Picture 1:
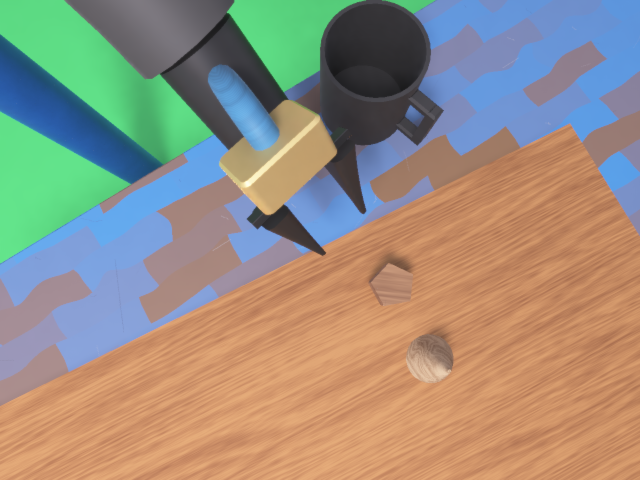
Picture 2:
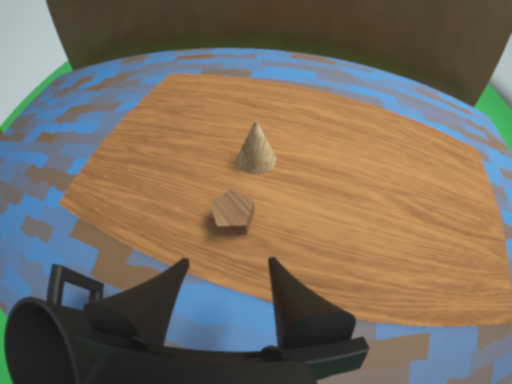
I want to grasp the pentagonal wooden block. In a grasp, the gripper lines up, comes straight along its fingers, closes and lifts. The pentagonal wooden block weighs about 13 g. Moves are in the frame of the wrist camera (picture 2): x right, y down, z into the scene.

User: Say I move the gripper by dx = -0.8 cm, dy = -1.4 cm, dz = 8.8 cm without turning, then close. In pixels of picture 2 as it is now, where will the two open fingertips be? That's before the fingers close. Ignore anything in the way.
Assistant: (209, 216) and (254, 215)

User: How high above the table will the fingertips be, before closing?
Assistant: 1.0 cm

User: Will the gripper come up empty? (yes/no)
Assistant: no
